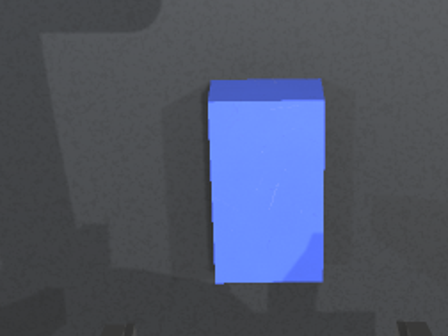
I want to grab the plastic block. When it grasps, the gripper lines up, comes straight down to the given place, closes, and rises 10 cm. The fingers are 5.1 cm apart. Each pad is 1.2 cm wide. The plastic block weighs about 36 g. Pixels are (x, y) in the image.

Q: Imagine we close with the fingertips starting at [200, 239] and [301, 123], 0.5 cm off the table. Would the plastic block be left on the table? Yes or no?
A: Yes
